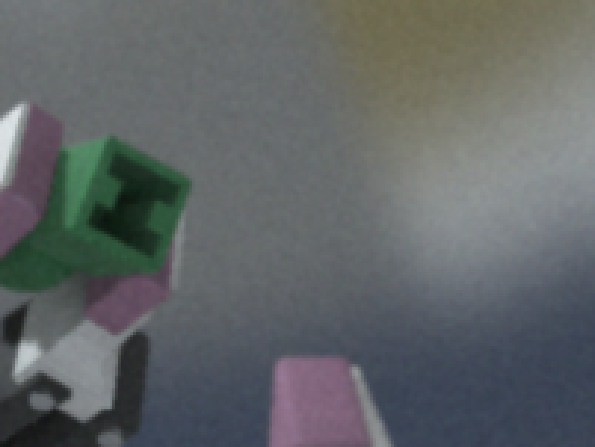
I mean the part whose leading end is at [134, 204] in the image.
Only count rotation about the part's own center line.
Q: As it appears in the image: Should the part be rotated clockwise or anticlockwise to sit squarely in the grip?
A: Clockwise

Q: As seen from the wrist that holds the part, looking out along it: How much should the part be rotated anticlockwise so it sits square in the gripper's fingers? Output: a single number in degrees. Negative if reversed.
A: 6

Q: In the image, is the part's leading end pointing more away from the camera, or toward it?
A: Toward
